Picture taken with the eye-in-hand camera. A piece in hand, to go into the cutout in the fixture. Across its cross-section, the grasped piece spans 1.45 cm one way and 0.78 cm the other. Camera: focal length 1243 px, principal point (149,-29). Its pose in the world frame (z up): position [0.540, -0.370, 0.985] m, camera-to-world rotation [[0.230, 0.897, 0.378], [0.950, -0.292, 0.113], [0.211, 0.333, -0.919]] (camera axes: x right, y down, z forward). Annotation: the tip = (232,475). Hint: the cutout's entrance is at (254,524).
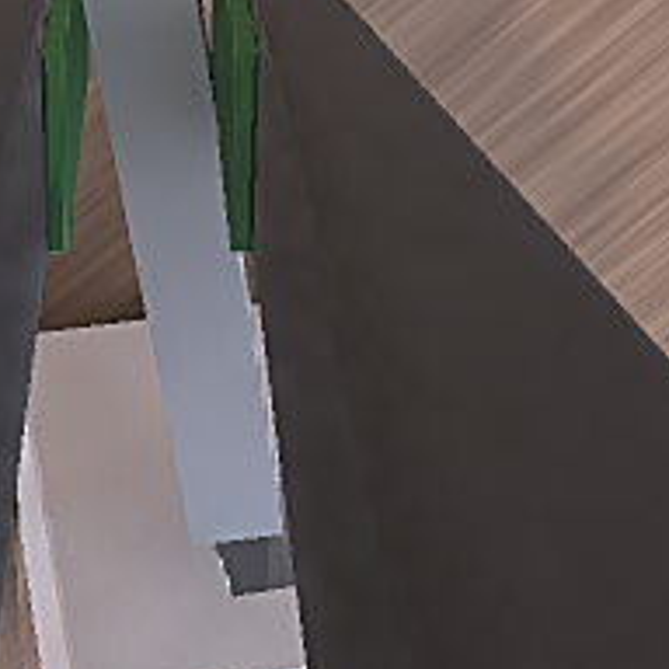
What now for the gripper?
Tilt the piece's back end 9 degrees right and 4 degrees away from the camera, pivoting on its tip. Twist it 12 degrees counterclockwise, as seen from its back end. Shift the piece 2.2 mm right and 1.4 mm away from the camera. Then guide it straight in.
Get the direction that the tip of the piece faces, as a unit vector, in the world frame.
[1.00, -0.07, -0.02]
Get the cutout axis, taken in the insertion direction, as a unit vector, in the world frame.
[0.97, -0.24, 0.00]
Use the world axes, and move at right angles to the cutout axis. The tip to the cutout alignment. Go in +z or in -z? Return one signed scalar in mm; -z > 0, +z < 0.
0.7
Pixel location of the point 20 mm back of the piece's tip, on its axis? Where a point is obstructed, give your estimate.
(200,297)
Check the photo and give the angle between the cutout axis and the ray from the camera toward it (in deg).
46 degrees
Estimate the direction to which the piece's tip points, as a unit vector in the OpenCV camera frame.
[0.16, 0.91, 0.39]
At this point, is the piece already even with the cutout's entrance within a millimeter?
no
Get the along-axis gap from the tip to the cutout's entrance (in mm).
6.8 mm
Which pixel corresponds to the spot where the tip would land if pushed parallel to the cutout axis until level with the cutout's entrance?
(230,533)
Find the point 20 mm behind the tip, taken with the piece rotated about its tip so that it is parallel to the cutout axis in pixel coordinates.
(237,286)
